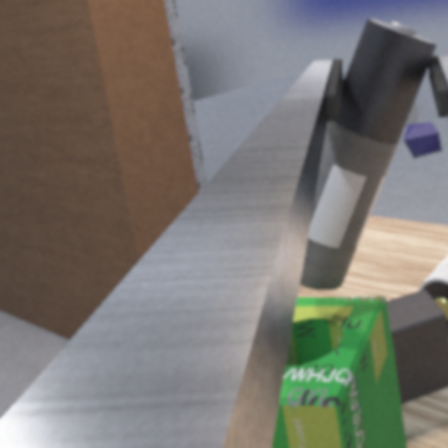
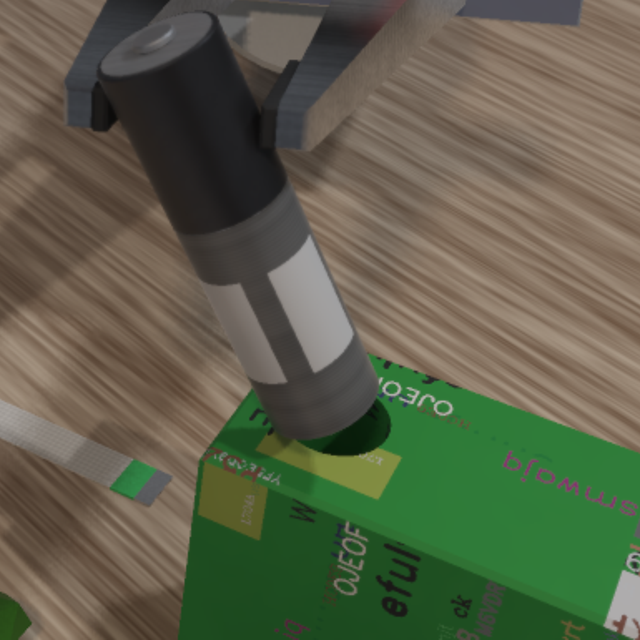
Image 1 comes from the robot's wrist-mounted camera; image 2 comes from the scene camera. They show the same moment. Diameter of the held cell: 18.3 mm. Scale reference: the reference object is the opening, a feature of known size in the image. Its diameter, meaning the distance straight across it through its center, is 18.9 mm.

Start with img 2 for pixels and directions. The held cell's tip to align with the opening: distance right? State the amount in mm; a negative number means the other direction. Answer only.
2.1
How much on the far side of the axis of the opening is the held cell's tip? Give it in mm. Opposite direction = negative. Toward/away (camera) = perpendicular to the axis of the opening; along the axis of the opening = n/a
-10.6
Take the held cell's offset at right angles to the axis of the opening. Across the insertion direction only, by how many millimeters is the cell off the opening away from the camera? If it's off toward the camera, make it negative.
-10.6 mm
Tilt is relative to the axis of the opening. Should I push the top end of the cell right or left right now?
Right
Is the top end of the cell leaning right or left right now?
Left
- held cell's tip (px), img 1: x=309, y=270
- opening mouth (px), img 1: x=303, y=340
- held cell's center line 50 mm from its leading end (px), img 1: x=380, y=87
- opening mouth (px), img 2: x=335, y=417
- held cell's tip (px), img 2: x=324, y=401
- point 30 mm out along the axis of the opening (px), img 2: x=362, y=272
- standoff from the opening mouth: 11.9 mm
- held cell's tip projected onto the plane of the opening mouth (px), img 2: x=314, y=456
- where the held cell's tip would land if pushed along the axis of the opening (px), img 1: x=316, y=314
